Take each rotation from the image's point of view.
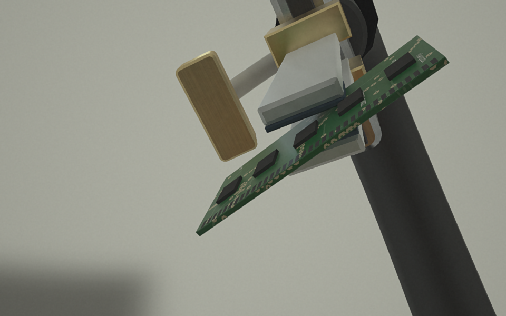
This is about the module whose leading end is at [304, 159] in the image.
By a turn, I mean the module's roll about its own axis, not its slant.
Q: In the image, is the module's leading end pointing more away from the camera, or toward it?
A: toward
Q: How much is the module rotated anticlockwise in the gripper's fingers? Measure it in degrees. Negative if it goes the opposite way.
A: 16
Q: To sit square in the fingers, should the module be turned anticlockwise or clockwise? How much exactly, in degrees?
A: clockwise, 16 deg
